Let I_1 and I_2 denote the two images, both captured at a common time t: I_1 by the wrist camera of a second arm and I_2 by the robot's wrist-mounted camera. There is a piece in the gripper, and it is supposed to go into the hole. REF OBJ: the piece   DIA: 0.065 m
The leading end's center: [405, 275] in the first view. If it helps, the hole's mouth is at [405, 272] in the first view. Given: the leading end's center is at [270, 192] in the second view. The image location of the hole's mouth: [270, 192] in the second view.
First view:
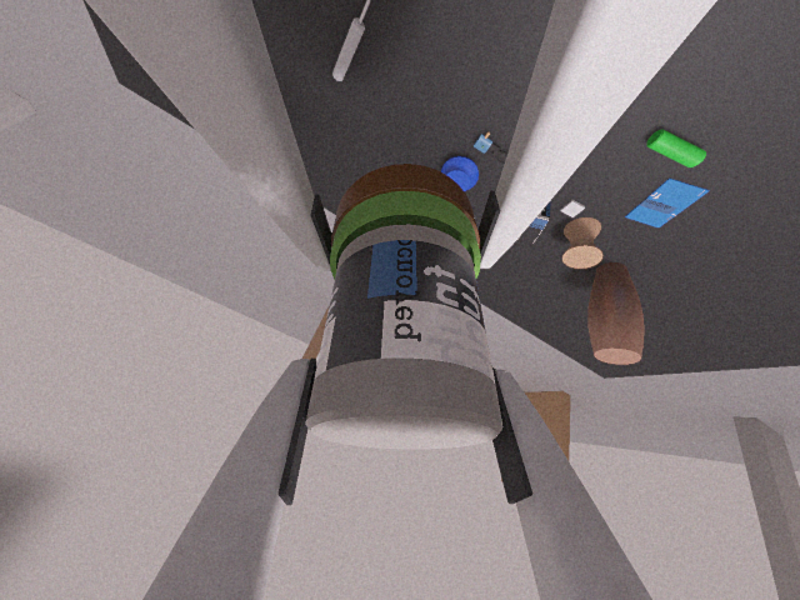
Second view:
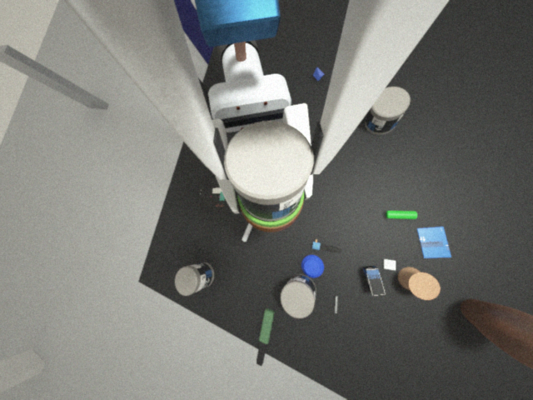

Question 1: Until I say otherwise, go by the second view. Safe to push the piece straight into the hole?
Yes. It's lined up and straight, so push it straight in.
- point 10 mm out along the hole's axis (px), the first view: [405, 288]
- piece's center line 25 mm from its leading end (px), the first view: [404, 318]
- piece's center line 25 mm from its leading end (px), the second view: [270, 182]
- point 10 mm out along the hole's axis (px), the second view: [270, 188]
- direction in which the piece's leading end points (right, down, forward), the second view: [0.05, 0.33, 0.94]
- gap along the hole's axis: 1 mm
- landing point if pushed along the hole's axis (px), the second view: [270, 192]
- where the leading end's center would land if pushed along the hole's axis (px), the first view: [405, 273]
